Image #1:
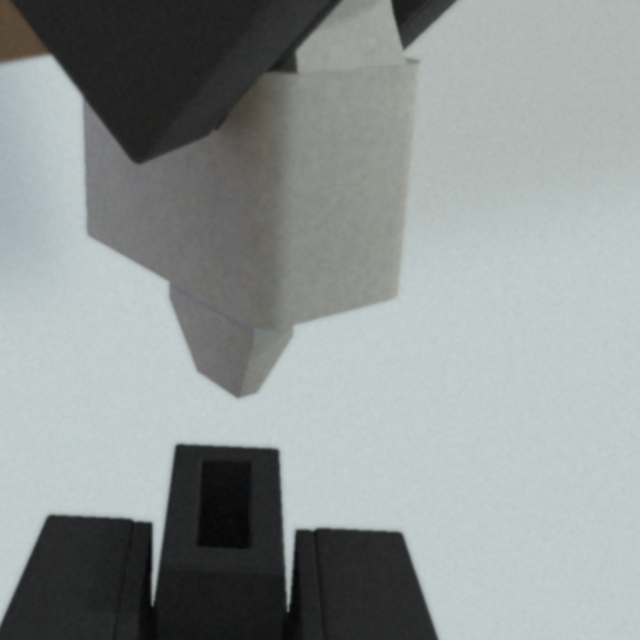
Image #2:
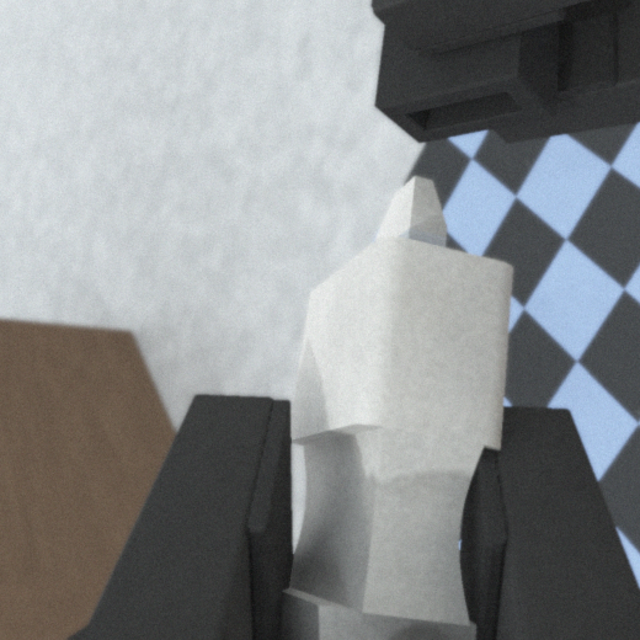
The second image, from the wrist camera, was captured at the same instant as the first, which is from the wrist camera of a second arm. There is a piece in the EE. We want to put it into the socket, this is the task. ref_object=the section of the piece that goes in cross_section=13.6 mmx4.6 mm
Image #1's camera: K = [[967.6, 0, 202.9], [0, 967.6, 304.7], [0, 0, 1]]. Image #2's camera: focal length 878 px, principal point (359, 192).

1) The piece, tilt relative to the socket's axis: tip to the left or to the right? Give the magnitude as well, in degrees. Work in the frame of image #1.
Right, 1°

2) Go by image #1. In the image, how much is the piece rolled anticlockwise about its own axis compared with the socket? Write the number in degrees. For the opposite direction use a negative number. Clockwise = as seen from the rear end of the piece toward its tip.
36

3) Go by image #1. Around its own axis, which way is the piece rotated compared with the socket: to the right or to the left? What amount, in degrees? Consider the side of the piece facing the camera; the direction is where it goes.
Right, 36°

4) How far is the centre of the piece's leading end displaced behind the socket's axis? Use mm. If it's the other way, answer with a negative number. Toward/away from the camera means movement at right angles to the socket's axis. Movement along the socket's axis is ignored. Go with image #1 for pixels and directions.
6.5

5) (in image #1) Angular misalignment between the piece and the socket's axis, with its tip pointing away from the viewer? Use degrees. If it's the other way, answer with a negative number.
-2

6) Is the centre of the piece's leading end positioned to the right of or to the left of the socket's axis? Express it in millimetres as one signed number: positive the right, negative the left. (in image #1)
-0.3

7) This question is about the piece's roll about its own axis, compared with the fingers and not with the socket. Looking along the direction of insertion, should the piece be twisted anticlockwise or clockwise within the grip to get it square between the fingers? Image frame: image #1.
anticlockwise

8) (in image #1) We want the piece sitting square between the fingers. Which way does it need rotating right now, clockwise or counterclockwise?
It needs rotating counterclockwise, by 20°.

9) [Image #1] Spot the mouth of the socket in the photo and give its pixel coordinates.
(225, 499)

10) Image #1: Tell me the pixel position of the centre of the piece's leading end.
(226, 381)

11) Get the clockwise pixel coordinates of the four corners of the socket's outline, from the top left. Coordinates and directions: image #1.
(202, 457), (251, 460), (251, 547), (194, 545)

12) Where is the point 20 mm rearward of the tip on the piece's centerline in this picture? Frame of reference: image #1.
(232, 175)

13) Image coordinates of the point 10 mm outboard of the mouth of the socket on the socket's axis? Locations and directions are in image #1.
(229, 404)

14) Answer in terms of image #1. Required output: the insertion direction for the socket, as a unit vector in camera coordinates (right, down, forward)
[-0.03, 0.92, 0.40]

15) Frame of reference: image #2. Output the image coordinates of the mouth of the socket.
(463, 113)

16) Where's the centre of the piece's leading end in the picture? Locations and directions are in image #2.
(413, 187)

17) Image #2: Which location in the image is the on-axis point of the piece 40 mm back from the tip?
(372, 533)

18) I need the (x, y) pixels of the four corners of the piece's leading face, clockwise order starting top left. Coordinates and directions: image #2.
(394, 193), (415, 175), (433, 180), (411, 198)

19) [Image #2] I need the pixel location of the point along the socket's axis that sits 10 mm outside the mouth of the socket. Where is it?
(457, 187)

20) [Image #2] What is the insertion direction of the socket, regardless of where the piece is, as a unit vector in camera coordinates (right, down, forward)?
[0.12, -0.91, 0.40]

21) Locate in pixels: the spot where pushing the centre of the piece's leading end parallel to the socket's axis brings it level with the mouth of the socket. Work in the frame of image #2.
(419, 124)

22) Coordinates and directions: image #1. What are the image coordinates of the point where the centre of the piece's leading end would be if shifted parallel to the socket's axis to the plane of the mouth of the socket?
(223, 461)
